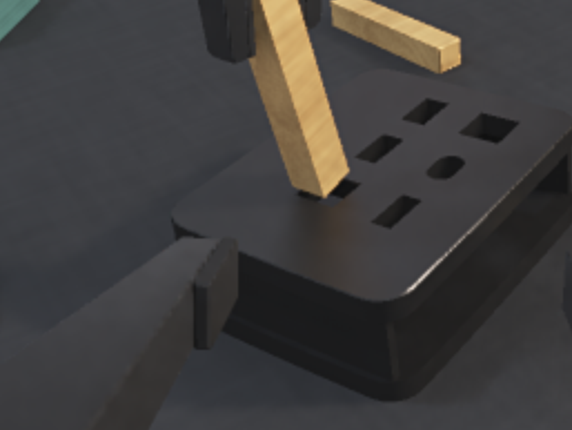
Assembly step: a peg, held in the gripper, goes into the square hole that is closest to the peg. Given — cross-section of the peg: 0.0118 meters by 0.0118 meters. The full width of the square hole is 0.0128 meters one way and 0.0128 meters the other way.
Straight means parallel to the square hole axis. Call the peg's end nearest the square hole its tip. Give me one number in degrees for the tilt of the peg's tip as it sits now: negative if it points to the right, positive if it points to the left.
-8°

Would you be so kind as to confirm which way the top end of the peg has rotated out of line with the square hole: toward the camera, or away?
Toward

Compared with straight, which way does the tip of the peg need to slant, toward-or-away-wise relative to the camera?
Toward the camera

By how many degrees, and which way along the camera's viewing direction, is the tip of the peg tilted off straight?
8° away from the camera

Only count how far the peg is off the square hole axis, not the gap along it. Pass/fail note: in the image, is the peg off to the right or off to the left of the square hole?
Off to the left

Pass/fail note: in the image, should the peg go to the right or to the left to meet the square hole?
To the right

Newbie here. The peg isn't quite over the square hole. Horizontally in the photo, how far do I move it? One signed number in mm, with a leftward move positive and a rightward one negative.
-1.7 mm
